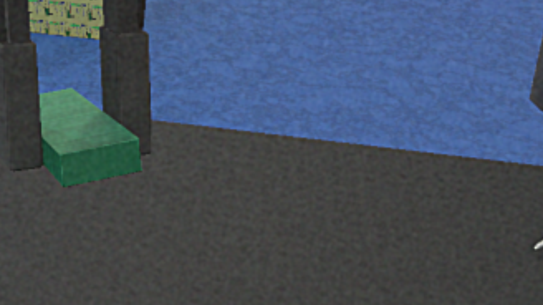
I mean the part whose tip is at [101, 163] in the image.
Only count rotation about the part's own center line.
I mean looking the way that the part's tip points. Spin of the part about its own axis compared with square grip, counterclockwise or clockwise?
clockwise
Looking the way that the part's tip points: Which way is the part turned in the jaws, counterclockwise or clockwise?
clockwise
